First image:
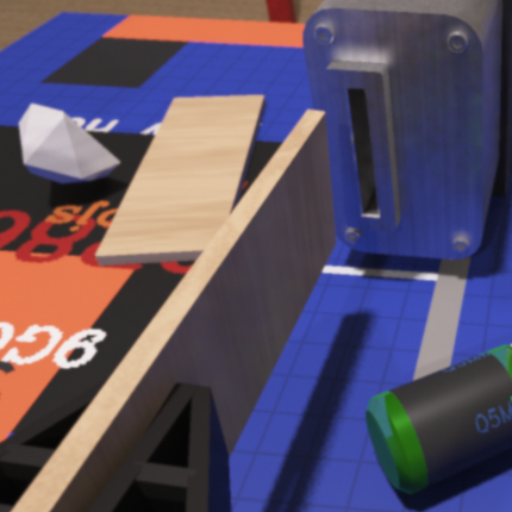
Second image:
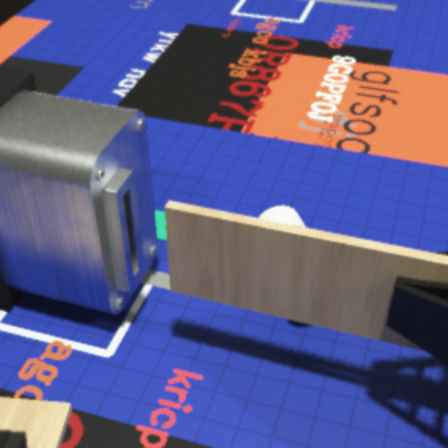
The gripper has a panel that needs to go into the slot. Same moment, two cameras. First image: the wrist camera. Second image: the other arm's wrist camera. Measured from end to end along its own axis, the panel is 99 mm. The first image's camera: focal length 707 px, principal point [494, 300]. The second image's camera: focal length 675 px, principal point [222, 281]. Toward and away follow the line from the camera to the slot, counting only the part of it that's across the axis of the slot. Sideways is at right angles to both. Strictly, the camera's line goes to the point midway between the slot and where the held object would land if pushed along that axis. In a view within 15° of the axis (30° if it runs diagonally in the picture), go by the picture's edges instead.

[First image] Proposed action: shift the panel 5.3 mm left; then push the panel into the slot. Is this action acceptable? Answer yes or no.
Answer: No. That move goes the wrong way. Turn the panel 3° counterclockwise, as seen from its back end. Move the panel 5.3 mm right. Then guide it straight in.

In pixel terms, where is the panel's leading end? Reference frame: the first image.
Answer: [323, 180]

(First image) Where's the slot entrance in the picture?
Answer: [363, 156]

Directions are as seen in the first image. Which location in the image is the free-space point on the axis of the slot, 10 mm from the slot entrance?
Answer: [352, 178]

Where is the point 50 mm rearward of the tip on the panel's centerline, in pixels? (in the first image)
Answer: [232, 333]

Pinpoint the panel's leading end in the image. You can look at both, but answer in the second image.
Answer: [169, 247]

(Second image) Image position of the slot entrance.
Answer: [131, 234]

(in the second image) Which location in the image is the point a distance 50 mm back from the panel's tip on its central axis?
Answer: [325, 281]

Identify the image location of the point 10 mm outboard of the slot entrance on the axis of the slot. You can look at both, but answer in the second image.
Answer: [159, 240]

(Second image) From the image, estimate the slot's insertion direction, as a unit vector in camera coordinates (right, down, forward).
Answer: [-0.94, -0.22, 0.24]

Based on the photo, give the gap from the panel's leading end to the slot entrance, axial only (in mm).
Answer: 15.4 mm

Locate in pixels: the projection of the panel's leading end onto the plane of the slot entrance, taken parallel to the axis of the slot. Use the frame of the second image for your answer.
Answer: [124, 237]

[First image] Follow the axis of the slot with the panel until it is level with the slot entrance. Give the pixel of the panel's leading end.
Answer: [342, 146]

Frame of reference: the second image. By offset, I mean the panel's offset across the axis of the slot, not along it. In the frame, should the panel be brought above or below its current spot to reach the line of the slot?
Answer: Above

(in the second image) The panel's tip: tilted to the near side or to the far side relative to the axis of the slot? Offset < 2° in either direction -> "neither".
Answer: neither
